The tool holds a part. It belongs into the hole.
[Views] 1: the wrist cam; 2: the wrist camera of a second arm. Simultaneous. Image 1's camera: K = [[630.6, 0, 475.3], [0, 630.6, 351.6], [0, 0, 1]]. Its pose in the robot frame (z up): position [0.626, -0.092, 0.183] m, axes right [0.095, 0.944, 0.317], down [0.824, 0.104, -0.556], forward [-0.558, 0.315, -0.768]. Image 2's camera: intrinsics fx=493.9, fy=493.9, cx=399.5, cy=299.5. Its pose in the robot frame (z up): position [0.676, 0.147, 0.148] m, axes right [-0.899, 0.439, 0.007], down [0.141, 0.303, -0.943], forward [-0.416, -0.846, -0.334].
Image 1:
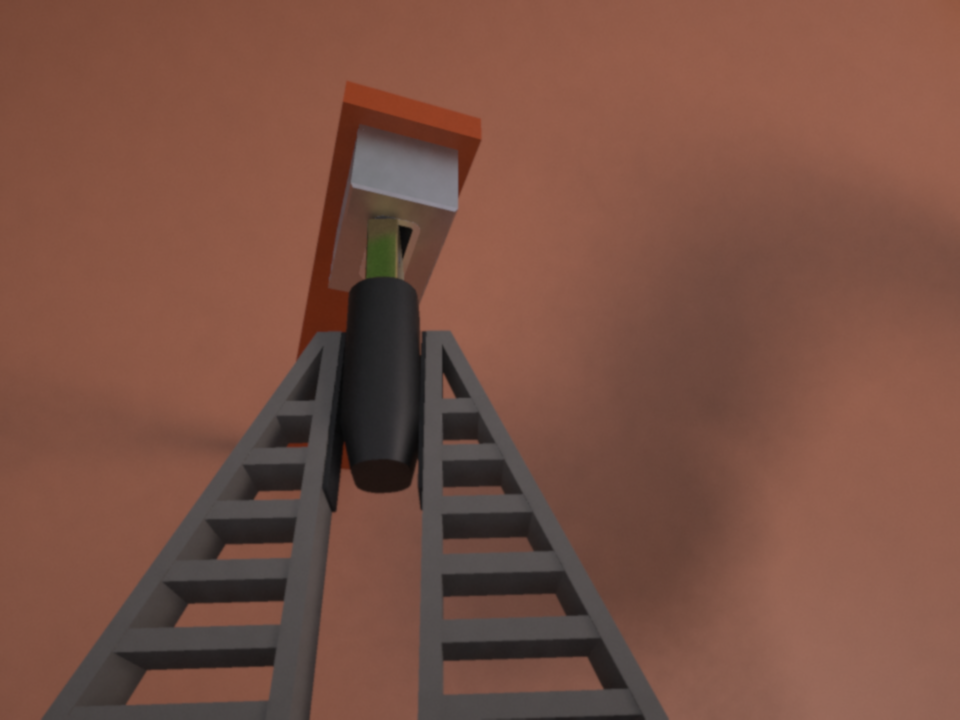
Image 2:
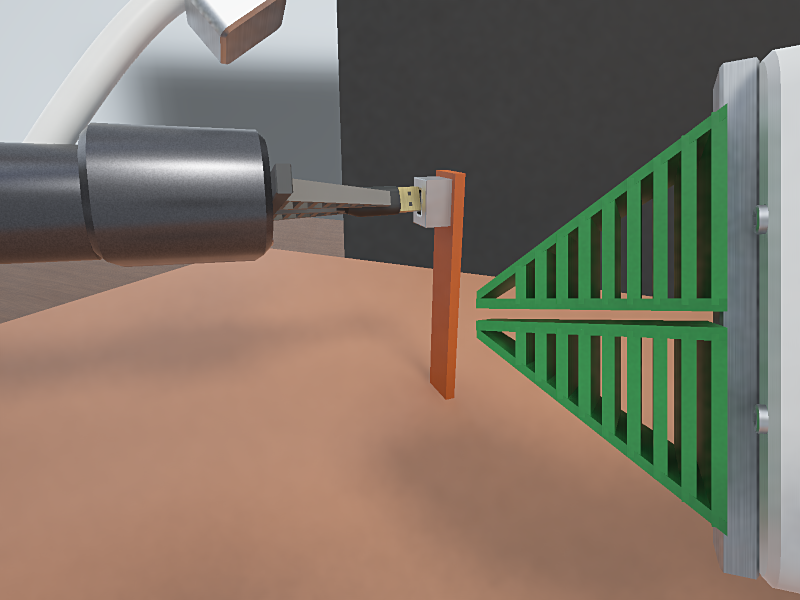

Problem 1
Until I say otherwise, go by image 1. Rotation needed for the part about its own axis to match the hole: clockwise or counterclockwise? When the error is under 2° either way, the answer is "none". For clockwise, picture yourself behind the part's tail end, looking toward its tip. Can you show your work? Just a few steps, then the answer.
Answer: Across its tip, its midline runs from (371, 246) to (401, 245)
Matched to the hole, that would run from (372, 243) to (400, 249)
So it's rolled about 17° counterclockwise
Answer: clockwise
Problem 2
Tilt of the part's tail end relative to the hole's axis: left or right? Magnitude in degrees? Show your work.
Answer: Tip at (386, 246)
30 mm back along its center line: (383, 416)
If it were straight, that would be at (371, 414)
The difference has a component of 11.5 px right
At about 7.9 px/mm, that's 11.5 / 7.9 = 1.5 mm
Its tail end leans asin(1.5 / 30) = 3° that way, so its tip points left
Answer: 3° right
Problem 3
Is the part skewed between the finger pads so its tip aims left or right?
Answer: left
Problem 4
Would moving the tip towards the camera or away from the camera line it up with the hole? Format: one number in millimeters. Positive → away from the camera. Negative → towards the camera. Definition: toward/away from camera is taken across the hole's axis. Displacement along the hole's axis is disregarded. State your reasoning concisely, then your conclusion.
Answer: Image 1: tip at (386, 246), hole at (388, 252)
Image 2: tip at (418, 198), hole at (419, 202)
Let g be the gap along the axis, d the offset away from image 1's camera, and s the offset to the right in image 1
s ≈ -0.4 mm
In image 1 it looks -0.9 mm out along the axis: 0.72 g + 0.7 d = -0.9
In image 2 it looks -1.6 mm across the axis (down is positive): 1.0 d + 0.01 s = -1.6
Solving: g = 0.3 mm, d = -1.6 mm
Answer: 1.6
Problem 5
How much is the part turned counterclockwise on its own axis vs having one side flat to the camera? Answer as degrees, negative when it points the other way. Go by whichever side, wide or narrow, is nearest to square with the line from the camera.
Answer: 6
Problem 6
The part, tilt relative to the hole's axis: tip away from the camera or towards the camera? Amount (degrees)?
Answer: 0°
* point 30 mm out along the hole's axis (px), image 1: (374, 419)
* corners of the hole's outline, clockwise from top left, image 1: (380, 220), (413, 228), (395, 281), (365, 275)
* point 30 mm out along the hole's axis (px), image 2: (362, 205)
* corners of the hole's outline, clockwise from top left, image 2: (417, 189), (421, 190), (421, 215), (417, 213)
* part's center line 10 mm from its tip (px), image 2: (400, 200)
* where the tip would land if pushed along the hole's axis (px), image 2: (418, 198)
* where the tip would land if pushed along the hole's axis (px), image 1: (386, 244)
